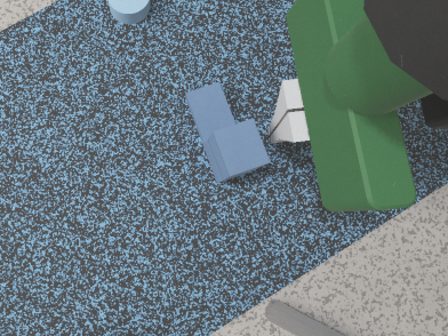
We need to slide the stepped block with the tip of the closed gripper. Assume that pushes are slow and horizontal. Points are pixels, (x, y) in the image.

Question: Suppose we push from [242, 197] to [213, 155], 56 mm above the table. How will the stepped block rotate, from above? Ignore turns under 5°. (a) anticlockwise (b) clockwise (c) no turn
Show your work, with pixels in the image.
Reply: In the image, it goes mostly up.
The center of mass is at [229, 145]. Projected to the push's height, it's at [235, 139].
The push's line passes left of the center of mass.
Pushing up, left of the center of mass, turns it clockwise.
Answer: b
